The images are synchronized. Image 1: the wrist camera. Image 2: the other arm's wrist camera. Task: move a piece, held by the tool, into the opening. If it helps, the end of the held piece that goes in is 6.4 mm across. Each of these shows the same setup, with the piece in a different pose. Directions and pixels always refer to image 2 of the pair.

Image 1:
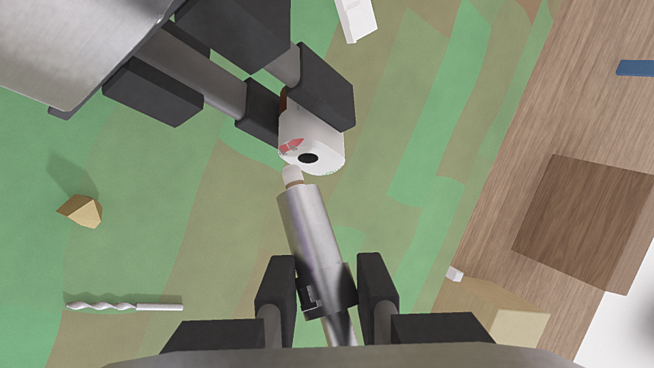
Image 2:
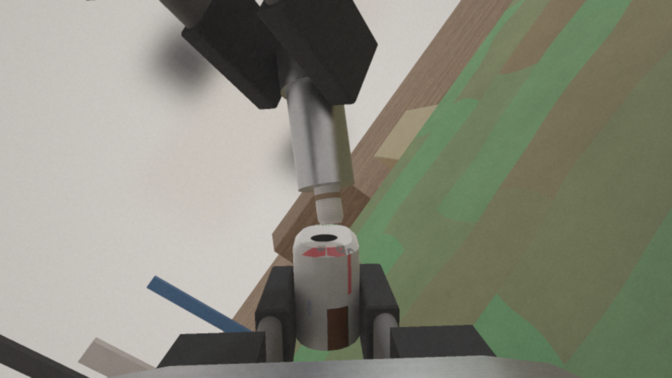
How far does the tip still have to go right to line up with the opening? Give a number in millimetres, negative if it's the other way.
-1.9
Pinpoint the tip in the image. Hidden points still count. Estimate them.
(331, 223)
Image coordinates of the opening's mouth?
(324, 237)
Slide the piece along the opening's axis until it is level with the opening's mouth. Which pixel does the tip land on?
(331, 245)

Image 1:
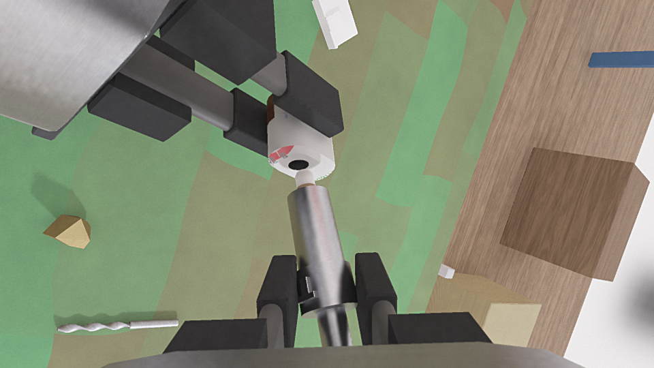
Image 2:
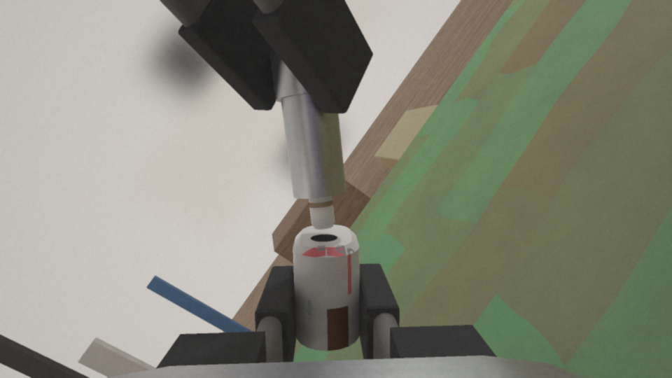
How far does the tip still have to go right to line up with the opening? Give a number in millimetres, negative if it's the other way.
0.0
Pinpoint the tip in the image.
(323, 227)
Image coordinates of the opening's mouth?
(324, 237)
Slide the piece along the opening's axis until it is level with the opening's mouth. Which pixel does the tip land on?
(323, 235)
